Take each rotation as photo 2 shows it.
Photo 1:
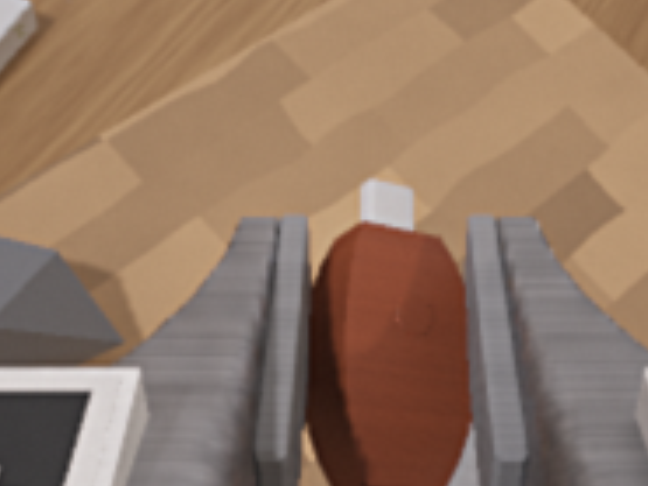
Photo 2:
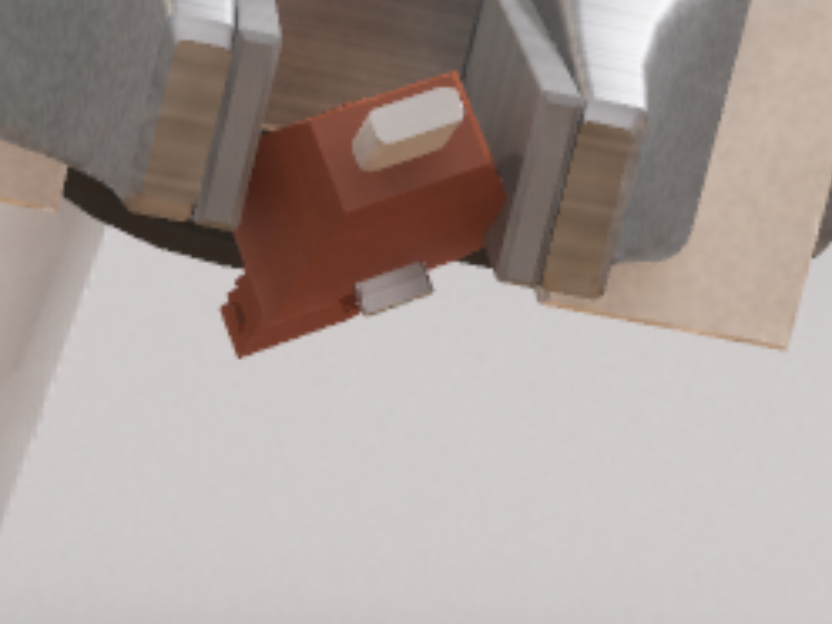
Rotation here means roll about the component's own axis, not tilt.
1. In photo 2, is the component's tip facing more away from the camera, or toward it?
Toward

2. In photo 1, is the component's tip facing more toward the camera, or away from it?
Away

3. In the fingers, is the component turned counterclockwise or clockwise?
Counterclockwise
